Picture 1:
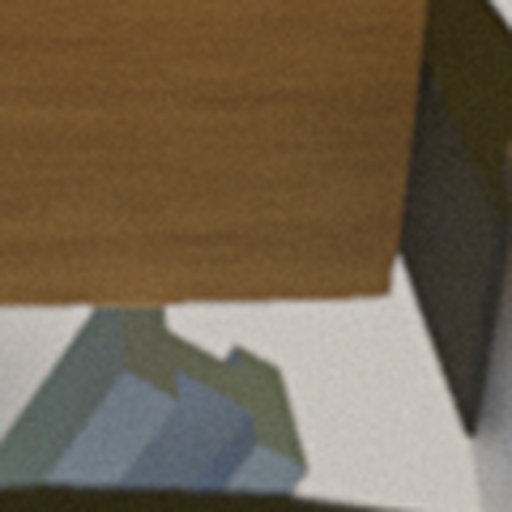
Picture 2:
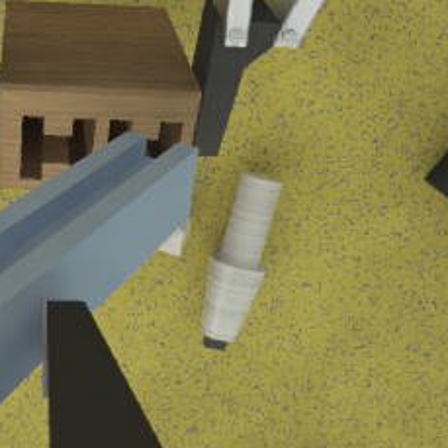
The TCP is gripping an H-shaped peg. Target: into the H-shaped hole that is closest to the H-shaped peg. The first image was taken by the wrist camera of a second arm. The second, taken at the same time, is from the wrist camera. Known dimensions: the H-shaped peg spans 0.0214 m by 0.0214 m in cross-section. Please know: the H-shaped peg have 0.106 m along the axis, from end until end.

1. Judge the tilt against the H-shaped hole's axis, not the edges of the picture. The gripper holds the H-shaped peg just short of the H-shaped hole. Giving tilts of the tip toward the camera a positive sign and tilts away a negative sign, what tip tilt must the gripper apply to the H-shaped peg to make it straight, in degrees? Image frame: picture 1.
+13°
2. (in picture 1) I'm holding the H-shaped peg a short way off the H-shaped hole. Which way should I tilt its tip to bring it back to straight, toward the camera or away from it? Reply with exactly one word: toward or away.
toward
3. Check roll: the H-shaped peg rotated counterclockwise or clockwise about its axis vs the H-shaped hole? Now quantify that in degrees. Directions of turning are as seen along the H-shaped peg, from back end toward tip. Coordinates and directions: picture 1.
Counterclockwise, 3 degrees
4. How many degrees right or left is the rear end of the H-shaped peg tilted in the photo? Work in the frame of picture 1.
31° left.
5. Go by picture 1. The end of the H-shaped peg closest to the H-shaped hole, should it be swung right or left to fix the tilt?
It should be swung left.
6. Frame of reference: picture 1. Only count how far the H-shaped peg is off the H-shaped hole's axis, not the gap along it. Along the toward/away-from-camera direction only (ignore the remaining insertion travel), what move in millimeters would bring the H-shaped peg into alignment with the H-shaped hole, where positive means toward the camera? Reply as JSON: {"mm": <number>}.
{"mm": -3.5}
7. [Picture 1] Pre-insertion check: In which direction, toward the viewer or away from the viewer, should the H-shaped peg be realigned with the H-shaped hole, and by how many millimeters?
Away from the viewer, 3.5 mm
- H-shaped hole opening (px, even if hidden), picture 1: [195, 192]
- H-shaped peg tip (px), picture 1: [209, 369]
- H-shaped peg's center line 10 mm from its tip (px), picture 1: [155, 442]
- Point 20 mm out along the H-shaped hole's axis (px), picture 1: [188, 359]
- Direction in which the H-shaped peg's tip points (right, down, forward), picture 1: [0.54, -0.80, -0.26]
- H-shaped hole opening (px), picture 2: [142, 153]
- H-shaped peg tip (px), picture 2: [157, 174]
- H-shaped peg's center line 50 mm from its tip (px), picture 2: [71, 242]
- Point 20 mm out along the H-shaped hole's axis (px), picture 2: [150, 188]
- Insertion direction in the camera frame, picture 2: [0.00, -0.59, 0.81]
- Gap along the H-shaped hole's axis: 18.5 mm
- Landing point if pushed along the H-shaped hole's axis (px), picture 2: [149, 142]
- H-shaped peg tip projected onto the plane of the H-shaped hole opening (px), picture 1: [217, 213]
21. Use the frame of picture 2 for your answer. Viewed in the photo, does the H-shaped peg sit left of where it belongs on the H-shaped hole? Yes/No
No
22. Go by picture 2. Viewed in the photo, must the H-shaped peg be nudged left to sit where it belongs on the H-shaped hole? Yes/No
Yes
